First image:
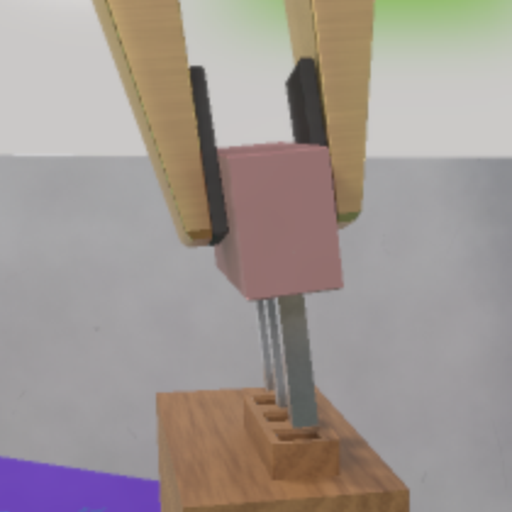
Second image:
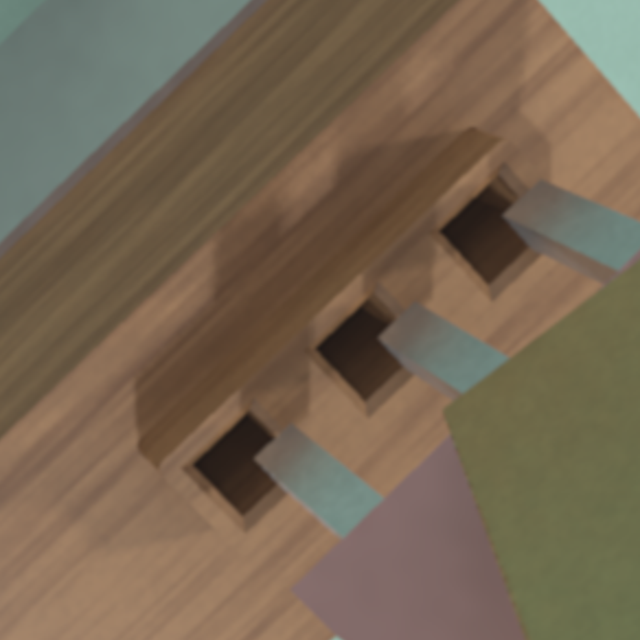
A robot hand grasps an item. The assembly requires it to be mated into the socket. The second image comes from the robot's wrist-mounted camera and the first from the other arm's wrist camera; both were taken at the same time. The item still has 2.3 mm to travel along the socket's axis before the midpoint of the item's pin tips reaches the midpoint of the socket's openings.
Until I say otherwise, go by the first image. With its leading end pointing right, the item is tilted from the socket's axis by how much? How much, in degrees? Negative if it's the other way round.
6
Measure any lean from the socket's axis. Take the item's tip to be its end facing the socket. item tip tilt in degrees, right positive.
6
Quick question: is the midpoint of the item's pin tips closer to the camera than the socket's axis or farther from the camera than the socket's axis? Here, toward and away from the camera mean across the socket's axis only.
Closer
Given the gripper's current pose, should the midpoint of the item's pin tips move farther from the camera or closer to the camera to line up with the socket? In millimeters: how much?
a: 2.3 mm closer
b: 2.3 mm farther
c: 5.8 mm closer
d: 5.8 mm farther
b
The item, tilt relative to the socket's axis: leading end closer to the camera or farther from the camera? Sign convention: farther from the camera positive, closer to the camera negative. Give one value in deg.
2
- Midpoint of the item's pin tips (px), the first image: (289, 404)
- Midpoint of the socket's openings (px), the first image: (287, 415)
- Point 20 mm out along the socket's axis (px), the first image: (285, 285)
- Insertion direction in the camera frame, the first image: [0.00, 0.98, 0.19]
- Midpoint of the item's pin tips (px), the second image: (411, 336)
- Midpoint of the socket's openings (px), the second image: (373, 350)
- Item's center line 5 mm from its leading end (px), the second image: (449, 359)
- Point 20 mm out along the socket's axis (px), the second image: (506, 439)
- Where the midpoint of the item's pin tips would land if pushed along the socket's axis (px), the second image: (397, 327)
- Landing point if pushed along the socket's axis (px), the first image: (290, 418)
